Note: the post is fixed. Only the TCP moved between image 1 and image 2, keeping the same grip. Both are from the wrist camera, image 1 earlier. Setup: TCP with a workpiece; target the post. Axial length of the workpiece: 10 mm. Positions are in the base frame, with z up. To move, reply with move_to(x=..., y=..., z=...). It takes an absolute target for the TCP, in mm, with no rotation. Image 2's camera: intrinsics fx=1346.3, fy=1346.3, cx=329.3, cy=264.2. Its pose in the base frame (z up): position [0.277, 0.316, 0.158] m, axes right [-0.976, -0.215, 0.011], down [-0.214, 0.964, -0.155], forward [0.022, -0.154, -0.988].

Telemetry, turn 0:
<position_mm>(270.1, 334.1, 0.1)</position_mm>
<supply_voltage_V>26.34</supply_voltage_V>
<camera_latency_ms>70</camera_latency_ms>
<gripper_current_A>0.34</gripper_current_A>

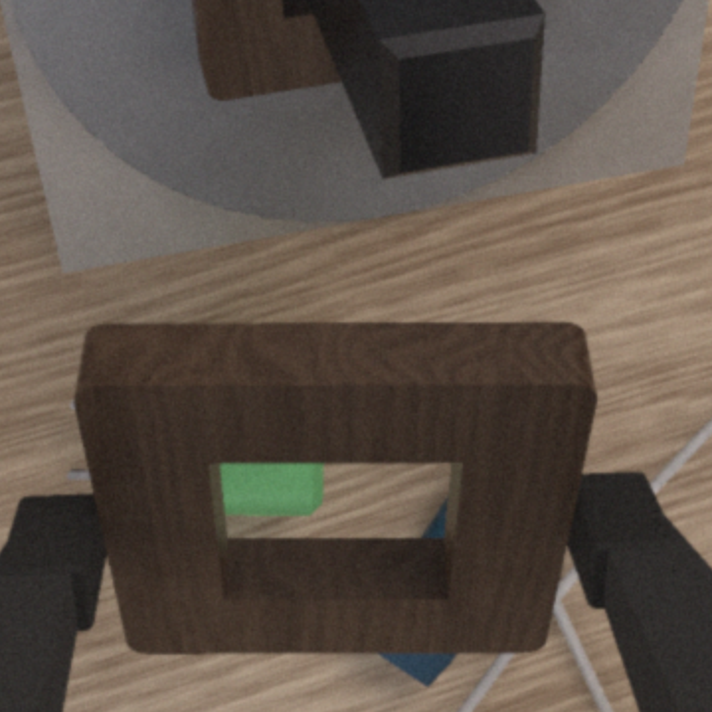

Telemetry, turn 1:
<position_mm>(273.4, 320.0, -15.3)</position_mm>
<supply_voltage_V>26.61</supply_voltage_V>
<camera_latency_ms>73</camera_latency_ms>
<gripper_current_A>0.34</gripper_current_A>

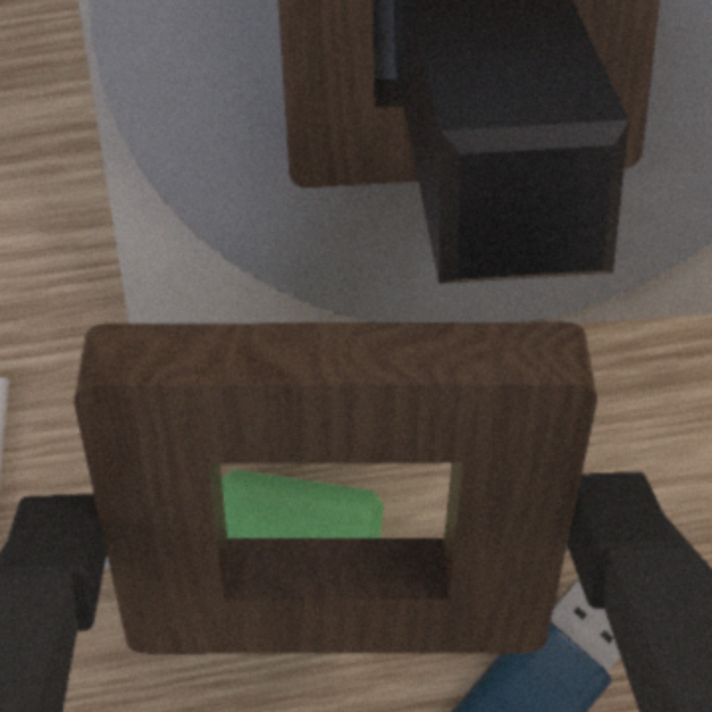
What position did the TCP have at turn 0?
(270.1, 334.1, 0.1)

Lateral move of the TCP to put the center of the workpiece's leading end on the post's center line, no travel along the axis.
move_to(x=256.2, y=289.8, z=8.5)
